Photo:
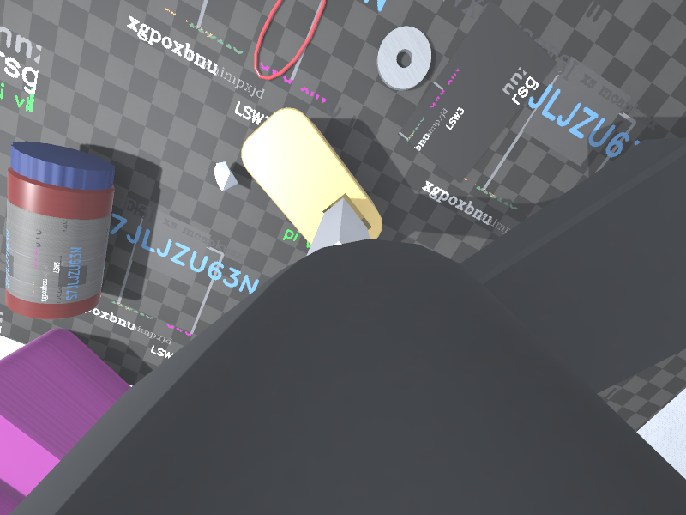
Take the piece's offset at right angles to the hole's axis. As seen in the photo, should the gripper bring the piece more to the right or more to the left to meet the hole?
It should bring it more to the right.

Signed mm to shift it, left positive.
-0.9 mm
